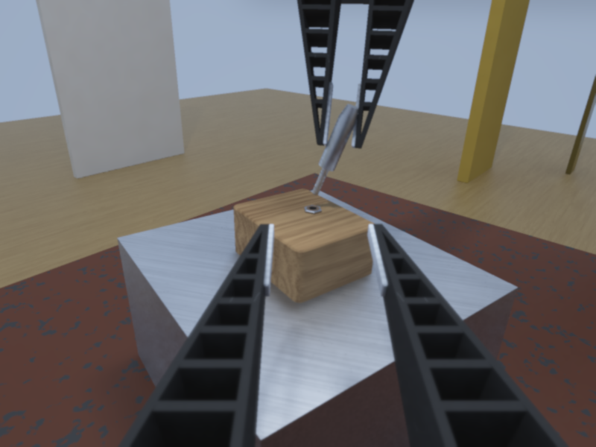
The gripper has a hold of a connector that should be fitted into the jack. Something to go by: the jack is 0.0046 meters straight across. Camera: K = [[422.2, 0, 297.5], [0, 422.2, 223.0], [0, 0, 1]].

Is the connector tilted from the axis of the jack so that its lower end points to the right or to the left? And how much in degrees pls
19 degrees left
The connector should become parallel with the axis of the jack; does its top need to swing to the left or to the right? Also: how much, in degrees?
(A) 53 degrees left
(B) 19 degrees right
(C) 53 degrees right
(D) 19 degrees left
D
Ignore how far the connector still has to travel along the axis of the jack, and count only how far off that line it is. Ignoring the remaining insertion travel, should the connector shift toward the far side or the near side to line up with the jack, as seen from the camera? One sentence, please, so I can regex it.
It should shift toward the near side.
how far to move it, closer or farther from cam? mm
closer, 5.5 mm
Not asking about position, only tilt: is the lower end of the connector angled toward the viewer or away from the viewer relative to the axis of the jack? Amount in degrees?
4 degrees away
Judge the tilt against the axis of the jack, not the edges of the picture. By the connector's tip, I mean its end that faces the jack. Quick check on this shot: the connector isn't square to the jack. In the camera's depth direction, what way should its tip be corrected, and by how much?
Toward the camera, 4°
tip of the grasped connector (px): [314, 193]
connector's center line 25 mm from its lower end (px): [331, 155]
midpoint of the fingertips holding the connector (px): [339, 146]
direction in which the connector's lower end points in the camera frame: [-0.35, 0.81, 0.47]
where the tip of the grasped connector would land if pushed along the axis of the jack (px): [314, 204]
